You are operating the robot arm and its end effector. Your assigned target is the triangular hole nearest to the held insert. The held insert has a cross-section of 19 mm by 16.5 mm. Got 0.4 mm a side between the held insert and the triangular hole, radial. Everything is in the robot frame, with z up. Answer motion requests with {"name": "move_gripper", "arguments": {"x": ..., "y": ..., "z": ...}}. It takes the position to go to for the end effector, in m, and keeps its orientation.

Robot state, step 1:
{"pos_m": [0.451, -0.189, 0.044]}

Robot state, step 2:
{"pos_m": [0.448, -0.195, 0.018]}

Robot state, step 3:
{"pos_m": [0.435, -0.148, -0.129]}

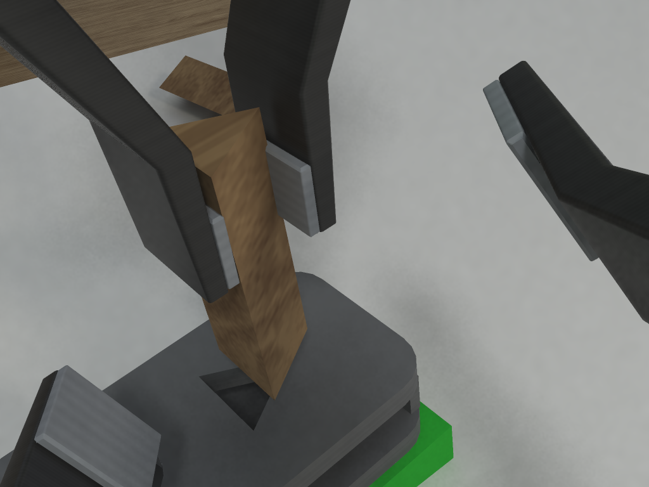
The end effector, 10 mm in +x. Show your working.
Now at [0.435, -0.148, -0.129]
Move by [0.010, 0.000, 0.000]
x: 0.435 + 0.010 = 0.445
y: -0.148 + 0.000 = -0.148
z: -0.129 + 0.000 = -0.129
Answer: {"name": "move_gripper", "arguments": {"x": 0.445, "y": -0.148, "z": -0.129}}
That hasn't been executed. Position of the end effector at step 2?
[0.448, -0.195, 0.018]
